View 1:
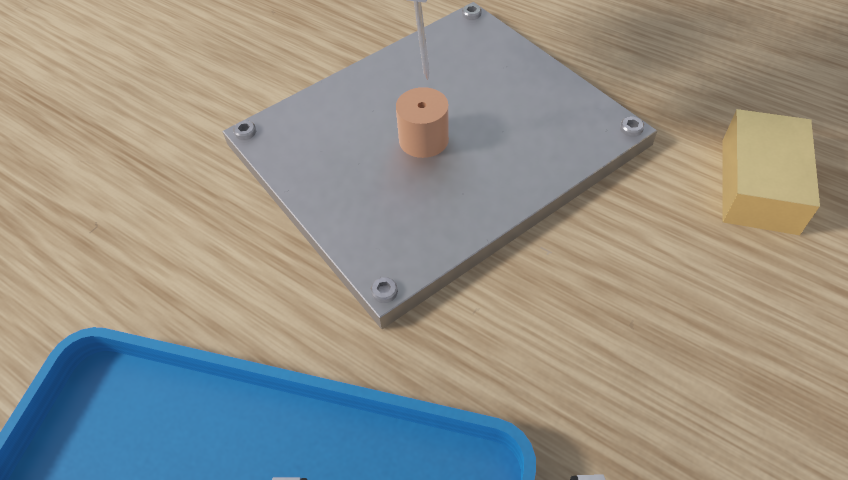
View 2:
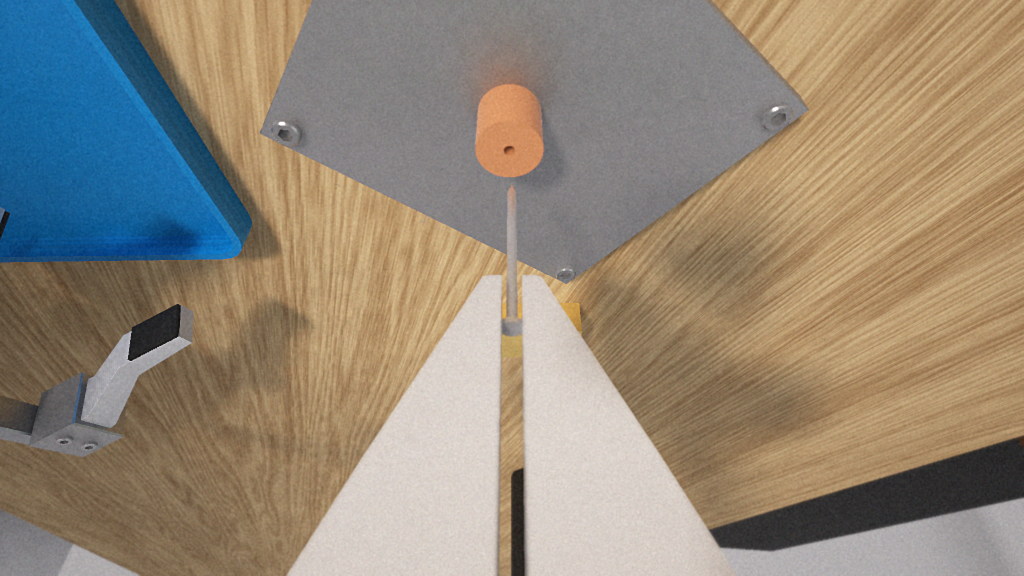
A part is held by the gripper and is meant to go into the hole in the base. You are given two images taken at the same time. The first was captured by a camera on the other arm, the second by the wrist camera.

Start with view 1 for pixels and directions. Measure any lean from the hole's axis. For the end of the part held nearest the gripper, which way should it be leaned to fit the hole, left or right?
right

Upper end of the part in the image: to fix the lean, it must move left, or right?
right

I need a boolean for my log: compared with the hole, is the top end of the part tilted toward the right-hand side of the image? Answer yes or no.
no

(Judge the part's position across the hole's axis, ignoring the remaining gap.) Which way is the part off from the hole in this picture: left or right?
right
